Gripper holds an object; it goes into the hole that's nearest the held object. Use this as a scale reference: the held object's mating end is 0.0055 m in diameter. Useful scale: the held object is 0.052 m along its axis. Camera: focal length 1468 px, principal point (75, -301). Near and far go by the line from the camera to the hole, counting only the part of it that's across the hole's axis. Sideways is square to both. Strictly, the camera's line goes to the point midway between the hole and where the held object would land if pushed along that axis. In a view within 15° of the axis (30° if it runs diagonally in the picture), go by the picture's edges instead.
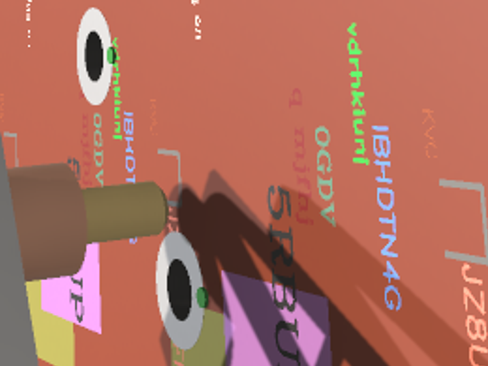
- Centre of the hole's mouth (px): (179, 289)
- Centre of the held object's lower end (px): (160, 207)
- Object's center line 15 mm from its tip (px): (29, 222)
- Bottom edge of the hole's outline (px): (182, 321)
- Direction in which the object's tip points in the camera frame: [0.92, 0.03, 0.40]
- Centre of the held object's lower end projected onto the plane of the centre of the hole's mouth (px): (178, 205)
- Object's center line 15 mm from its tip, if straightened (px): (28, 216)
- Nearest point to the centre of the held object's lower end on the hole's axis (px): (161, 291)
